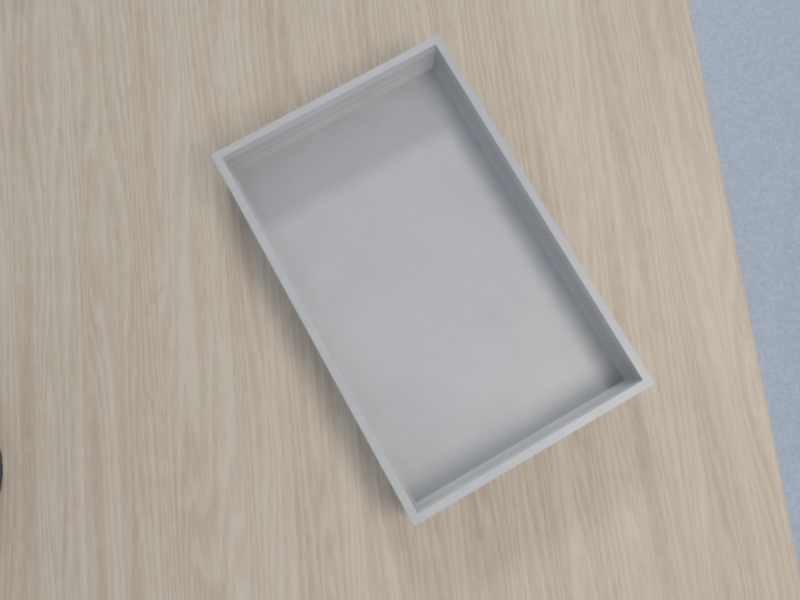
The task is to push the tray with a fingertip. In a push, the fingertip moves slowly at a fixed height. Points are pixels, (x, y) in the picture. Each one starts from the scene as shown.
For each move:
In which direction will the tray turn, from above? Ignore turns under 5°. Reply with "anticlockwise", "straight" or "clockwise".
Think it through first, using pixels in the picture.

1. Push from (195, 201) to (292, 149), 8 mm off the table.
Center of mass: (425, 272)
Looking along the push, its line passes 92 mm left of the center of mass.
Pushing on the left turns it clockwise.
Answer: clockwise

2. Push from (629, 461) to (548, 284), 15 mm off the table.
Center of mass: (425, 272)
Looking along the push, its line passes 53 mm right of the center of mass.
Pushing on the right turns it counterclockwise.
Answer: anticlockwise

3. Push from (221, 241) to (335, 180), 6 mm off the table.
Center of mass: (425, 272)
Looking along the push, its line passes 66 mm left of the center of mass.
Pushing on the left turns it clockwise.
Answer: clockwise

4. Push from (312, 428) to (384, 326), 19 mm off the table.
Center of mass: (425, 272)
The line of the push goes through the center of mass.
That leaves almost no lever to turn it.
Answer: straight

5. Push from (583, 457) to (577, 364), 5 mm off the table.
Center of mass: (425, 272)
Looking along the push, its line passes 75 mm right of the center of mass.
Pushing on the right turns it counterclockwise.
Answer: anticlockwise

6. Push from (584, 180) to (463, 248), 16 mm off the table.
Center of mass: (425, 272)
The line of the push goes through the center of mass.
That leaves almost no lever to turn it.
Answer: straight

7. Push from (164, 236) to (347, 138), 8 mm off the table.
Center of mass: (425, 272)
Looking along the push, its line passes 82 mm left of the center of mass.
Pushing on the left turns it clockwise.
Answer: clockwise

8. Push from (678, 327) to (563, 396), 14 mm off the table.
Center of mass: (425, 272)
Looking along the push, its line passes 87 mm left of the center of mass.
Pushing on the left turns it clockwise.
Answer: clockwise
